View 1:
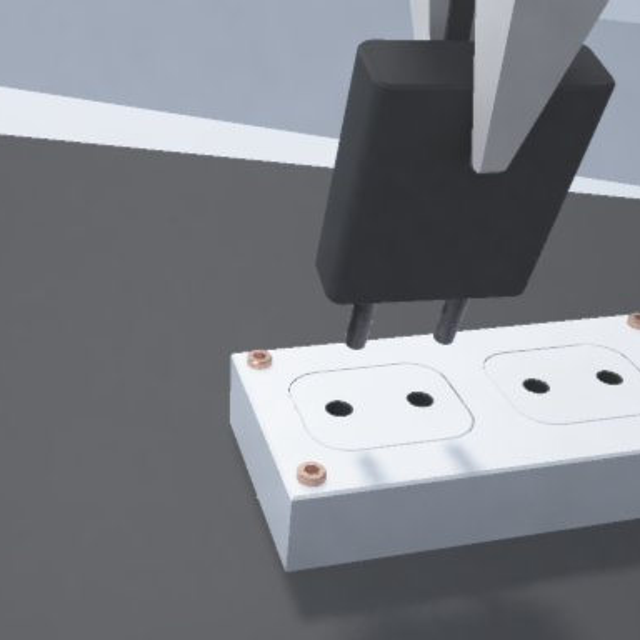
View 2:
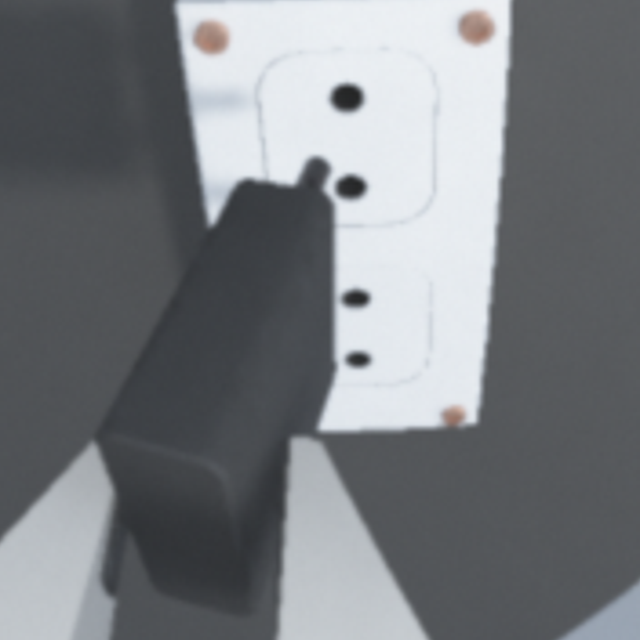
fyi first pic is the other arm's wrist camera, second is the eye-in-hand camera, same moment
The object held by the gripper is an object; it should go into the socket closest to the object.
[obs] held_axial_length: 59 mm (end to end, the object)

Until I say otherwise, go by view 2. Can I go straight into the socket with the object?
No. Tilt the object's back end 13.6 deg to the right, pivoting on its leading end. Roll it 2.4 deg anticlockwise, as seen from its back end. Shift the object 4.7 mm to the right. Then push it straight in.
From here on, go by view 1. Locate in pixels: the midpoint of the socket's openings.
(380, 403)
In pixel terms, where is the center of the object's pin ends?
(399, 341)
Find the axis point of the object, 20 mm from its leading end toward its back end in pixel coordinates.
(423, 264)
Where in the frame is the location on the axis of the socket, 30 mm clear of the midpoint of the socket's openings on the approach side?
(398, 280)
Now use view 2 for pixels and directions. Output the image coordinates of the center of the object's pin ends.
(320, 213)
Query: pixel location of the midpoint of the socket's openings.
(349, 144)
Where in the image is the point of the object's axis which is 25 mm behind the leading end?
(272, 329)
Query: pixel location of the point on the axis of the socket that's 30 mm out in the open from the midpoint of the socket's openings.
(351, 261)
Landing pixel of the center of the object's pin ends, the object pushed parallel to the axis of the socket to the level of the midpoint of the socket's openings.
(321, 145)
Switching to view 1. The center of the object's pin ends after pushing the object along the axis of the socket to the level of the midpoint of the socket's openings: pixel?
(387, 416)
